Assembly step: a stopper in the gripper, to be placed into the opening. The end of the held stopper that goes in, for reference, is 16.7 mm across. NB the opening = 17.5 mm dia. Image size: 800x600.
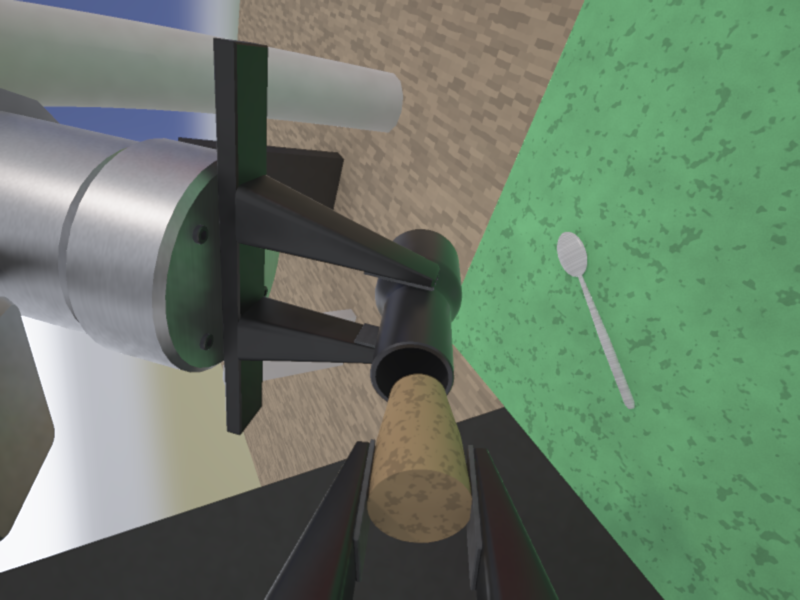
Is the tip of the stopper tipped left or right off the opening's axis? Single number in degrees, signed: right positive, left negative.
-2.8

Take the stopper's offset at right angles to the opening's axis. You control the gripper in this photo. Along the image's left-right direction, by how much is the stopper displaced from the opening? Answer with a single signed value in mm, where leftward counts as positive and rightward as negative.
-1.8 mm

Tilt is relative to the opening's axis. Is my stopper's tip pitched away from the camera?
Yes.

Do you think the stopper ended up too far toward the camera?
No

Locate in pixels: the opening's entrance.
(411, 378)

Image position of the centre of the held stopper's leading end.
(418, 397)

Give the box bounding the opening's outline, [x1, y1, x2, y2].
[375, 347, 448, 406]

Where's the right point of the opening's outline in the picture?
(448, 380)

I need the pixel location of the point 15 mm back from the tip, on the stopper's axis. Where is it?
(418, 446)

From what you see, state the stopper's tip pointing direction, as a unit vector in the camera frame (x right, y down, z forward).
[0.01, -0.44, 0.90]

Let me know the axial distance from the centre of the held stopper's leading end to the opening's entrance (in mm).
5.9

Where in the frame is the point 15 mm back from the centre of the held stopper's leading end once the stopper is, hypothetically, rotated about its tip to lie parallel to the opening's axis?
(415, 448)

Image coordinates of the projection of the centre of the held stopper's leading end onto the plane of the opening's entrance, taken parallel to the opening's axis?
(419, 380)

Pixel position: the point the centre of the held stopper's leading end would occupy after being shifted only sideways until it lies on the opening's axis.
(410, 394)
